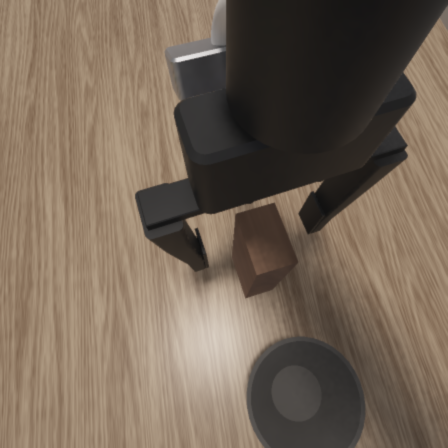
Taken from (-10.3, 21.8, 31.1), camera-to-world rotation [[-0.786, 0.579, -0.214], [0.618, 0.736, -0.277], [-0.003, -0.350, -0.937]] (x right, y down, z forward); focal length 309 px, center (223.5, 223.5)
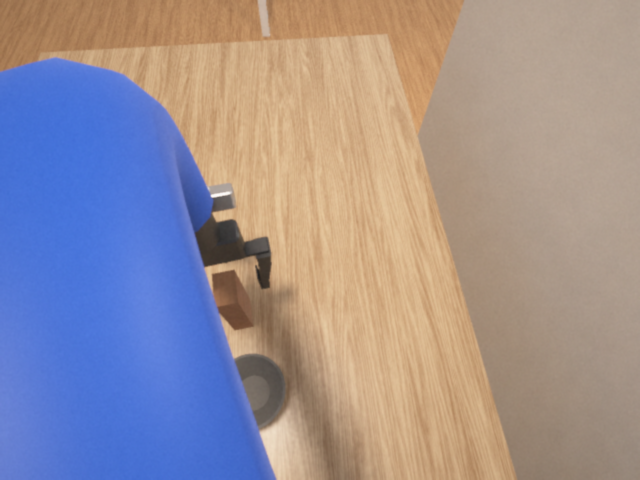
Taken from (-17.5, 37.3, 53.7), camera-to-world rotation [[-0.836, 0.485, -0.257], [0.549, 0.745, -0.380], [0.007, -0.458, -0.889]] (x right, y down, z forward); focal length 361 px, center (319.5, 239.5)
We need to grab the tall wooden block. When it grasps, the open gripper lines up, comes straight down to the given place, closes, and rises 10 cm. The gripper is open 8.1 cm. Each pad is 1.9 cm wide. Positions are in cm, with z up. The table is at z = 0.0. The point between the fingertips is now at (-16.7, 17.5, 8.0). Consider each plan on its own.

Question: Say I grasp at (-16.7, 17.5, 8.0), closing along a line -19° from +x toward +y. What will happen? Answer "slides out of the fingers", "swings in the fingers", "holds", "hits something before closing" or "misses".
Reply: holds

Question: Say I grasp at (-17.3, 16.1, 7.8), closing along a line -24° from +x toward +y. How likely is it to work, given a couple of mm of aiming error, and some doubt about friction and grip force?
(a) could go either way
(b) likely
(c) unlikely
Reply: b

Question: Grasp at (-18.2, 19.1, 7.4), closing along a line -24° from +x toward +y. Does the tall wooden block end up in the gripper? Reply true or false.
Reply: true

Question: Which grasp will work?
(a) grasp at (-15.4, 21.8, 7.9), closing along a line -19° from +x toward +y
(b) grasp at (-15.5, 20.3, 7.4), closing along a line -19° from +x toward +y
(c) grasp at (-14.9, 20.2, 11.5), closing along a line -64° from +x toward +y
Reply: (b)

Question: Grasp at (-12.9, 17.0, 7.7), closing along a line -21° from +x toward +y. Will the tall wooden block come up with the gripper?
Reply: No.

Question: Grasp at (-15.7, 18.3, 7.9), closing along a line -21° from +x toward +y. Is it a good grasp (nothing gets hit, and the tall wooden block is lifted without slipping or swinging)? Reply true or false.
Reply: true

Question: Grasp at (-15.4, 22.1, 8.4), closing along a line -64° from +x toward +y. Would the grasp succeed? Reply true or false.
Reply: false

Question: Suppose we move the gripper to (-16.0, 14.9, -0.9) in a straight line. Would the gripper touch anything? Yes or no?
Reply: Yes

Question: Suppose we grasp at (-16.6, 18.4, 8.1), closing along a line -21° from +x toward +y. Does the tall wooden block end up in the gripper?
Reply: Yes.

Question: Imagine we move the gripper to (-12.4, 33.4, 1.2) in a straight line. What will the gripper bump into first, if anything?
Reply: The tall wooden block
